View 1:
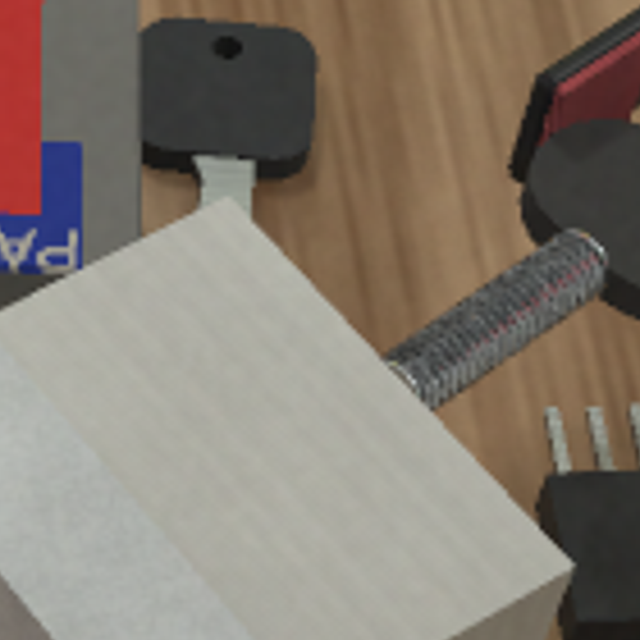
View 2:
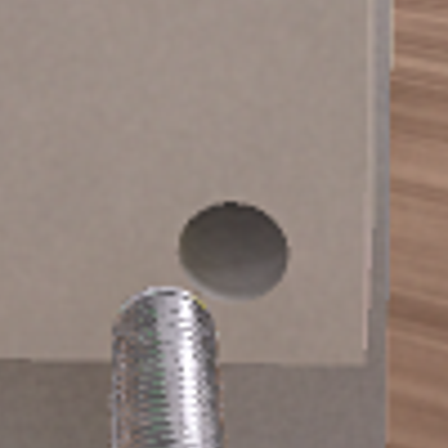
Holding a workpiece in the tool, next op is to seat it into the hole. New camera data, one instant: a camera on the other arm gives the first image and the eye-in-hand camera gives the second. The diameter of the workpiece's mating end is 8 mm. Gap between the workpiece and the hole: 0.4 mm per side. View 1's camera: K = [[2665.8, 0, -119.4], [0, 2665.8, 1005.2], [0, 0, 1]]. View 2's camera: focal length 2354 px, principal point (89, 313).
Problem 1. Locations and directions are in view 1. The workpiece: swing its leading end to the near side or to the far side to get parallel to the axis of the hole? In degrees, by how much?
4 degrees to the far side

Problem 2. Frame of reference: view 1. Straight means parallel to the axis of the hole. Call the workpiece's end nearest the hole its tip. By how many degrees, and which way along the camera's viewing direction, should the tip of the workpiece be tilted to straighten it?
4° away from the camera

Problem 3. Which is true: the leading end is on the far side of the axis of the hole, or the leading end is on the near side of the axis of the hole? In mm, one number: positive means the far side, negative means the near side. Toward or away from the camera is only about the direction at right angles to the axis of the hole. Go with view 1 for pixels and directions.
-2.0

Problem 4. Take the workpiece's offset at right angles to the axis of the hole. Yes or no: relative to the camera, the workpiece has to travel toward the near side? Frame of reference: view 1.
No

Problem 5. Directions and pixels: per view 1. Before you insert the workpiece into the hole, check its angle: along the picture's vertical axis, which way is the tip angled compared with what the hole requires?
Down
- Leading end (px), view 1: (392, 394)
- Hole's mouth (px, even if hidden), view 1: (260, 425)
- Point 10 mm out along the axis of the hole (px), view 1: (337, 383)
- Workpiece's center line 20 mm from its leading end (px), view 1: (526, 300)
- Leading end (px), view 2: (163, 331)
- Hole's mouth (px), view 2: (232, 253)
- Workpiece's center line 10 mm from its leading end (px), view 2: (166, 394)
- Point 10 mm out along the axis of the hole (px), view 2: (223, 307)
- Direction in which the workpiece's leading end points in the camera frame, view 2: [0.01, -0.45, 0.89]
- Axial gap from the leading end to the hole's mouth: 14.0 mm
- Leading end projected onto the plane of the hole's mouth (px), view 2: (181, 253)
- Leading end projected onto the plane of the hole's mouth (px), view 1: (284, 452)
